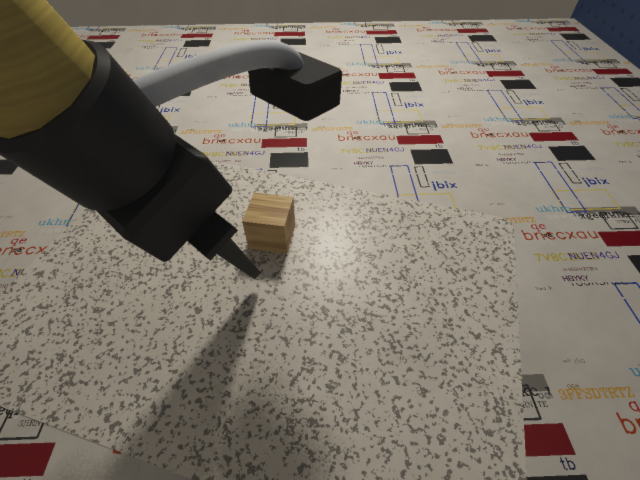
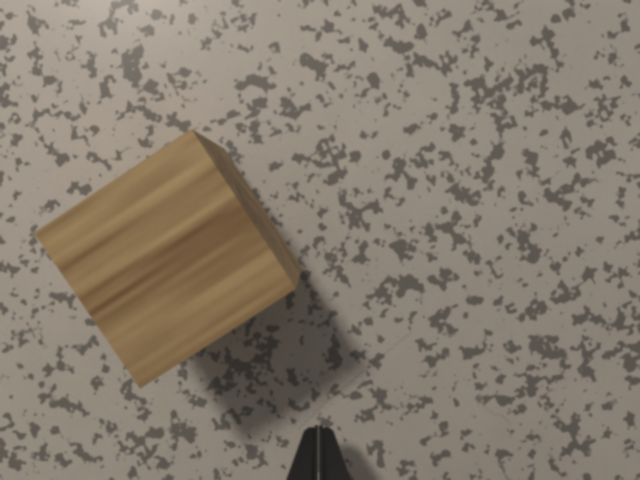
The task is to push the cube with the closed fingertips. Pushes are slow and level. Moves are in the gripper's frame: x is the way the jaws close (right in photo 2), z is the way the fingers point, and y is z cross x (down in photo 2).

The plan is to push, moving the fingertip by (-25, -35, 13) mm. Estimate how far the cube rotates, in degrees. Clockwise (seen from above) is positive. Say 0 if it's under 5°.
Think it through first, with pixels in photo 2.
The push goes from (318, 436) to (221, 291).
In photo 2, it goes mostly up.
The center of mass is at (188, 252). Projected to the push's height, it's at (193, 250).
The push's line passes through the center of mass.
Pushing up, through the center of mass, slides it with almost no turn.
Answer: 0

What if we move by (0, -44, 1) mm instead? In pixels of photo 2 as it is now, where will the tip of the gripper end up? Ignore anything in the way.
(319, 285)

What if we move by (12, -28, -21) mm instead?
(379, 406)

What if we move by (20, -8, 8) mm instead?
(393, 393)
